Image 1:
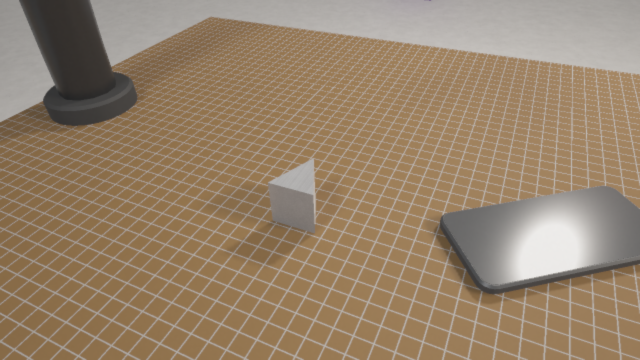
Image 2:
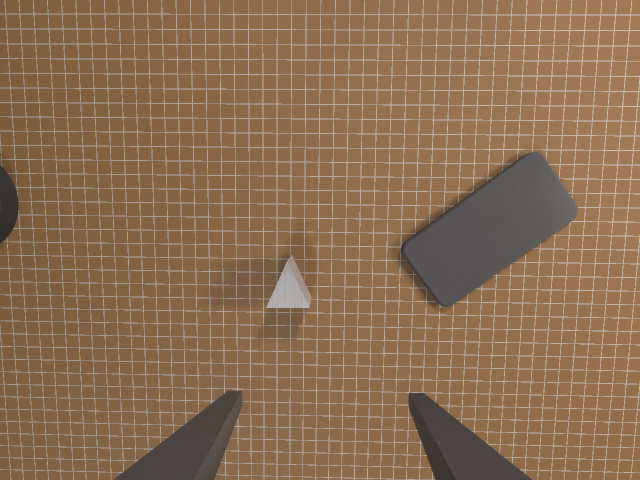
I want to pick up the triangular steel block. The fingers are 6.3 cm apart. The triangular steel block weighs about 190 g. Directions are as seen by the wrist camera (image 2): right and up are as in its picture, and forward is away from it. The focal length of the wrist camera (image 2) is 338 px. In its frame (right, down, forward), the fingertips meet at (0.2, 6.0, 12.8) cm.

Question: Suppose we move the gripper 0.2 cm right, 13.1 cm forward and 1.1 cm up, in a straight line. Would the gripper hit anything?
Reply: No.

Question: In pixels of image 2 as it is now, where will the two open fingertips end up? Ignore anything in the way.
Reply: (284, 303) and (366, 303)
